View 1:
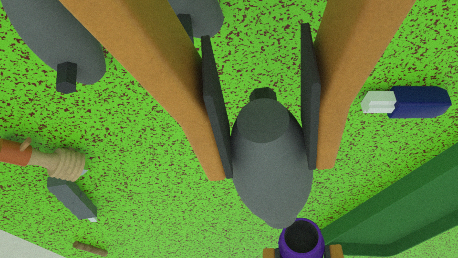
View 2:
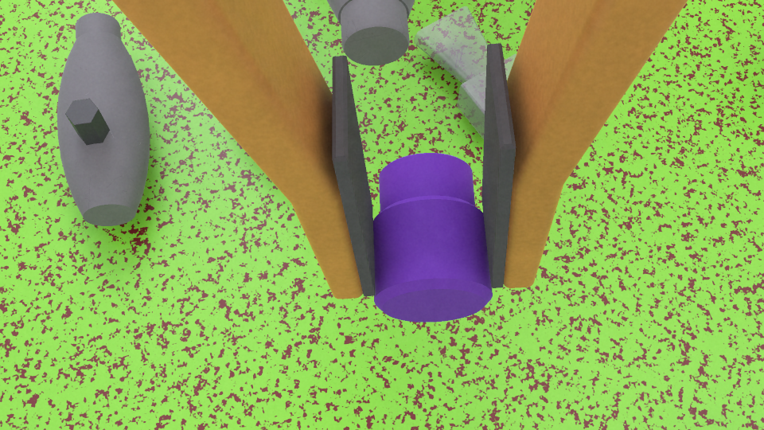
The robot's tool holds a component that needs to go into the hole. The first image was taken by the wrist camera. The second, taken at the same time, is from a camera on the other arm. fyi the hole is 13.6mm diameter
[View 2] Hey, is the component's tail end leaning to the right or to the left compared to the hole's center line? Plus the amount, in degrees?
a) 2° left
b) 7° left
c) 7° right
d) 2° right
a
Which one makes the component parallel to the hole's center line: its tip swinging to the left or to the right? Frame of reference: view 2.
Left
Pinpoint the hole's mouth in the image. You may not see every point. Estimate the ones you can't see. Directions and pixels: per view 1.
x=301, y=236
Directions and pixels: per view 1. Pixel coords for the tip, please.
x=279, y=212
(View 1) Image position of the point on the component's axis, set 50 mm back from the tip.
x=267, y=143
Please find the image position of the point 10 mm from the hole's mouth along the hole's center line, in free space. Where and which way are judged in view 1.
x=301, y=227
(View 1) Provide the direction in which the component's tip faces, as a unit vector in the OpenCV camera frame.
[0.15, 0.51, 0.85]
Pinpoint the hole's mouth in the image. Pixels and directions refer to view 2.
x=425, y=174
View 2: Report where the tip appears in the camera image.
x=376, y=46
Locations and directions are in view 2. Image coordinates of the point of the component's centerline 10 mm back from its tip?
x=372, y=4
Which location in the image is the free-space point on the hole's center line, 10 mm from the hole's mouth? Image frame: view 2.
x=422, y=124
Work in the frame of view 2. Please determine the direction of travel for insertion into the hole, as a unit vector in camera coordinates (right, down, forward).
[0.03, 0.91, -0.42]
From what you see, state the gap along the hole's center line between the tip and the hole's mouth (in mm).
27.2 mm
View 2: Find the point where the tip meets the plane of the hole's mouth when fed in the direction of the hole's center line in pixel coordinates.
x=381, y=176
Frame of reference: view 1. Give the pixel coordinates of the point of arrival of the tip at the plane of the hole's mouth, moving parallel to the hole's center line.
x=282, y=237
